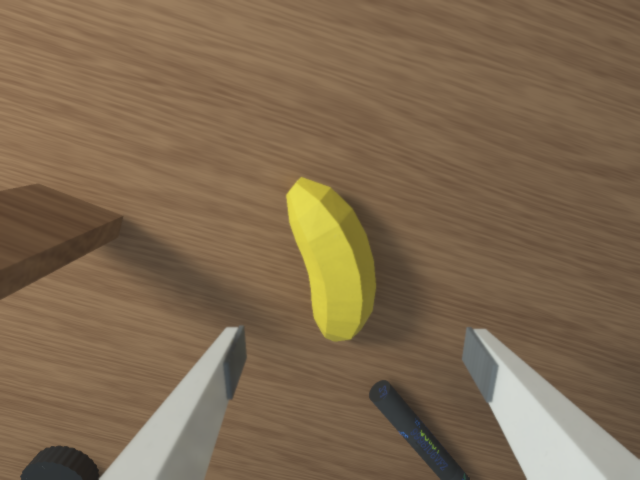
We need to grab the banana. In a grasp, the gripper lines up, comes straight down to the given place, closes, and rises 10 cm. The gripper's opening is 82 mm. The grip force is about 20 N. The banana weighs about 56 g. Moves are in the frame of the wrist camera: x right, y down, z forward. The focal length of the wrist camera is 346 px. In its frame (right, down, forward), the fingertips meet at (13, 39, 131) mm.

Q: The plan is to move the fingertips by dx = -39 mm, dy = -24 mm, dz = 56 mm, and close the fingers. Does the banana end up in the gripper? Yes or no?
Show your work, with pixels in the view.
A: Open fingertips: (195, 265) and (346, 266)
Their height above the table: 15 mm
Way in: a finger hits the banana at (351, 276).
Answer: No

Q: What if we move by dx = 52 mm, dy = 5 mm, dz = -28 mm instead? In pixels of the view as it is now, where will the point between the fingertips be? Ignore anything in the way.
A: (541, 386)

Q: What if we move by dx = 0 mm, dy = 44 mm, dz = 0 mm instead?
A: (353, 459)

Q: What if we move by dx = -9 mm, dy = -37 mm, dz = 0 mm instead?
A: (330, 242)

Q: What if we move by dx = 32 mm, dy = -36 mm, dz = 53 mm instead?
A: (405, 245)
